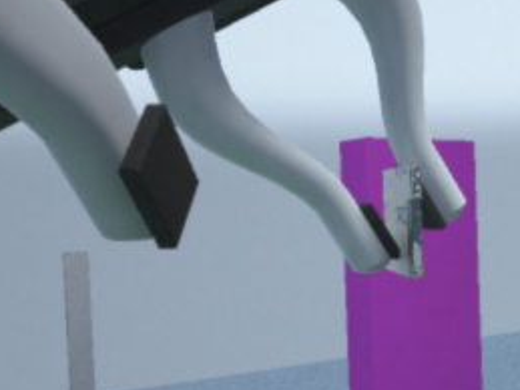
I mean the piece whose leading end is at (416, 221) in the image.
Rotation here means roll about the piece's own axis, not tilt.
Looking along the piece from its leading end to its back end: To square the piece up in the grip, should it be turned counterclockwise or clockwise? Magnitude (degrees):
counterclockwise, 31°
